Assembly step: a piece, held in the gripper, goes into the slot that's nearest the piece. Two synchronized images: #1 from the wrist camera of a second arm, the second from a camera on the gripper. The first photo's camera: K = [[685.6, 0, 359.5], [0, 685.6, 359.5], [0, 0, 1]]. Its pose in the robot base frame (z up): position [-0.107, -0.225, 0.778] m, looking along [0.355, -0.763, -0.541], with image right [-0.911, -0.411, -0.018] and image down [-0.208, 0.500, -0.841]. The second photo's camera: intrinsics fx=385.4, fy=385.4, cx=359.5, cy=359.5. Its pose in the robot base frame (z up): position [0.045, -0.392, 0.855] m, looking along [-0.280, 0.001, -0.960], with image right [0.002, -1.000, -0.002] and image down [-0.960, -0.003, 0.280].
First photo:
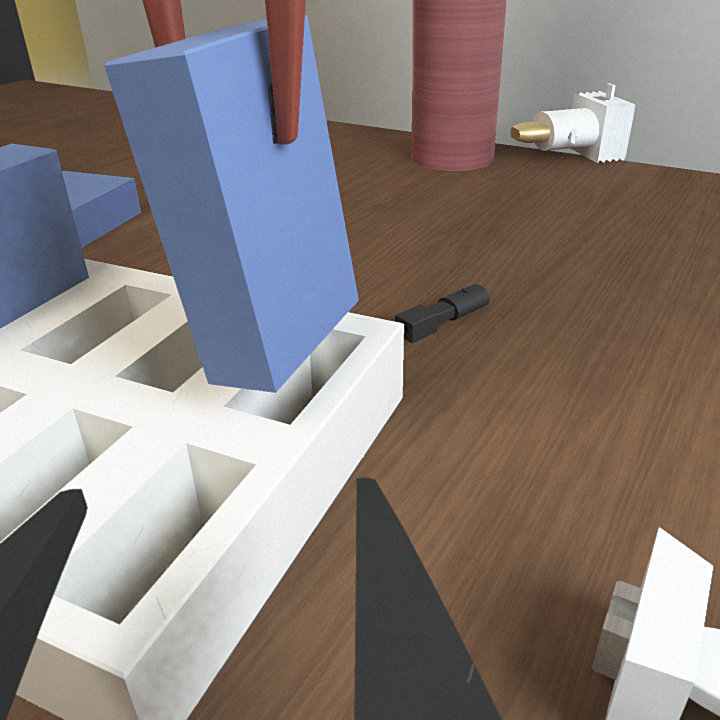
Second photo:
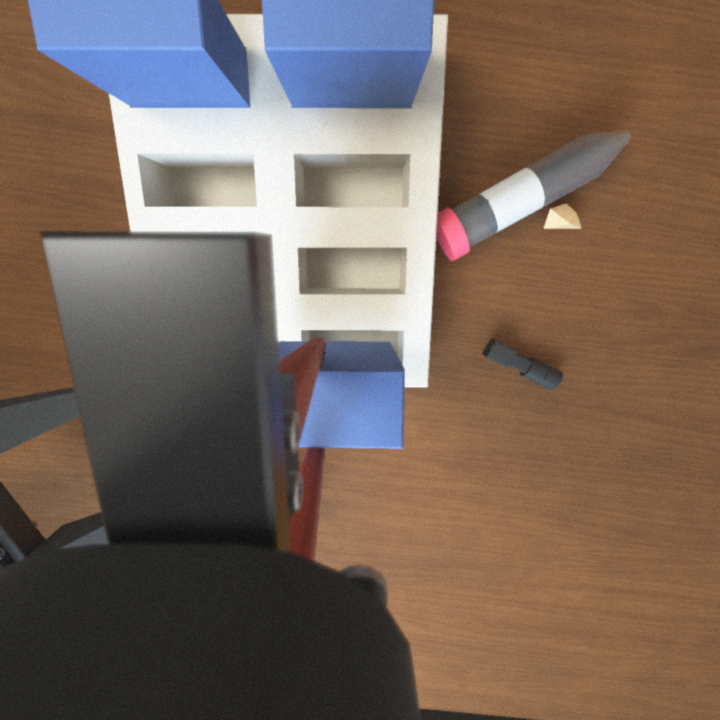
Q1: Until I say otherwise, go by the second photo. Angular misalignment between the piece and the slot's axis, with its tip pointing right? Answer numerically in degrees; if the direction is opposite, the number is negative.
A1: +3
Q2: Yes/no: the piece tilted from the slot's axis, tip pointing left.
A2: no
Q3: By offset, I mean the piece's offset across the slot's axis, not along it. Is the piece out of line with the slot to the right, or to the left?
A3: left
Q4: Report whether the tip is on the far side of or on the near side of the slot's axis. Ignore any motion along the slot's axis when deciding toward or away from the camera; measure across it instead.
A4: far side
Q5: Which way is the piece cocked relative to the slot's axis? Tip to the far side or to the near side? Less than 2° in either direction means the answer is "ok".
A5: far side
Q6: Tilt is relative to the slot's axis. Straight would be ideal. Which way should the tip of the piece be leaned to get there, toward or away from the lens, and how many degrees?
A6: Toward the lens, 8°
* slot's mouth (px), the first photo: (299, 368)
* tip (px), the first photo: (289, 341)
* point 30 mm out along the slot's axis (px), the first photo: (293, 286)
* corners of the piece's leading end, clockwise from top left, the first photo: (212, 384), (300, 299), (356, 303), (275, 392)
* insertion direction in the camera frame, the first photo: [0.02, 0.84, 0.54]
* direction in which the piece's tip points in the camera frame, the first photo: [0.16, 0.85, 0.50]
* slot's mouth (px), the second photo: (352, 351)
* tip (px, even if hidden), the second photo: (335, 363)
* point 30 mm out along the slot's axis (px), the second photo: (351, 368)
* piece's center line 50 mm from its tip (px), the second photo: (323, 383)
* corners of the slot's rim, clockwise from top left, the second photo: (300, 330), (404, 330), (402, 372), (302, 372)
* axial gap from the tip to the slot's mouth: 15.8 mm
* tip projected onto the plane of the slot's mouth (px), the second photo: (337, 355)
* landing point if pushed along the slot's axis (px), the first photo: (293, 383)
